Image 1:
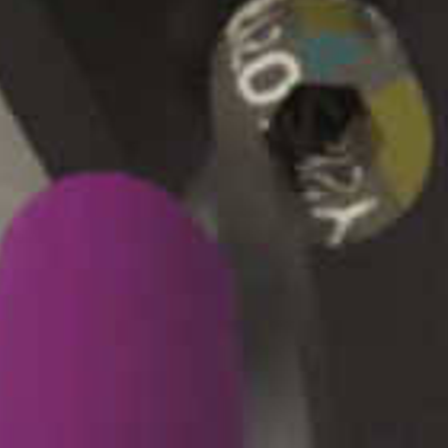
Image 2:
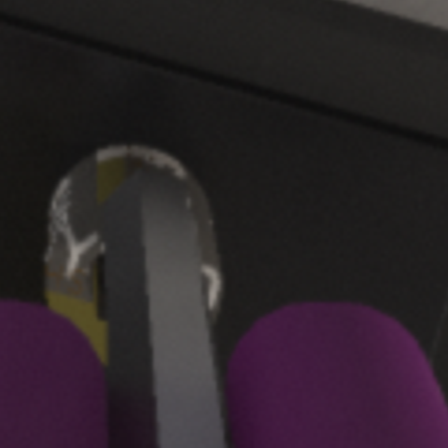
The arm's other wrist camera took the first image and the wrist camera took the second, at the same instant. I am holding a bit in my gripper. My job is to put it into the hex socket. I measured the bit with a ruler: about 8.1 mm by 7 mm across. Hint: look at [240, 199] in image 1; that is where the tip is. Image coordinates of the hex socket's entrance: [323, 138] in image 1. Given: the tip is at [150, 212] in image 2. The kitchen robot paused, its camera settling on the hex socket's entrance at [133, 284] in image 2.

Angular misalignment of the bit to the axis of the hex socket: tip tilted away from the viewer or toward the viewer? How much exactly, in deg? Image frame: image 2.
Away, 0.8°
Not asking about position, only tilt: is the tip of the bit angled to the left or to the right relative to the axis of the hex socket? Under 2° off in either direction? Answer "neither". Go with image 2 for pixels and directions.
neither
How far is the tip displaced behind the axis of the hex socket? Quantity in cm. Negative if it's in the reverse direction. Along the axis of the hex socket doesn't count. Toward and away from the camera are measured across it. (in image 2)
-0.68
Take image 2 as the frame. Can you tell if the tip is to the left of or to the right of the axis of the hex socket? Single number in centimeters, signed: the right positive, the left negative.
0.18
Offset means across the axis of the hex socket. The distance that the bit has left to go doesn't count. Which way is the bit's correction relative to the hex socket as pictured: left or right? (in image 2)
Left
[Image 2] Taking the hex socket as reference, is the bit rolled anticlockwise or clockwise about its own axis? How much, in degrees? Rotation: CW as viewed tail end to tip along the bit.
Clockwise, 0.7°
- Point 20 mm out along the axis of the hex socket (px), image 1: [357, 275]
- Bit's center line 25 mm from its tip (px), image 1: [258, 401]
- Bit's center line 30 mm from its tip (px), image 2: [169, 425]
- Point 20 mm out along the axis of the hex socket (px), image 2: [140, 428]
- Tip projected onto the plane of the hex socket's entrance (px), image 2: [150, 205]
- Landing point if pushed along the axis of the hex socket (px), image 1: [239, 192]
